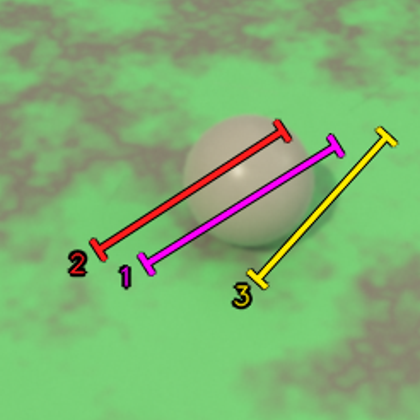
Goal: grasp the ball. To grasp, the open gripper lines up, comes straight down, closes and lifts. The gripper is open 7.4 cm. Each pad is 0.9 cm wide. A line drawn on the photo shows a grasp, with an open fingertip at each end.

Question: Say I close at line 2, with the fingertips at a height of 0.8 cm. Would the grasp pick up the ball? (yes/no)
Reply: no
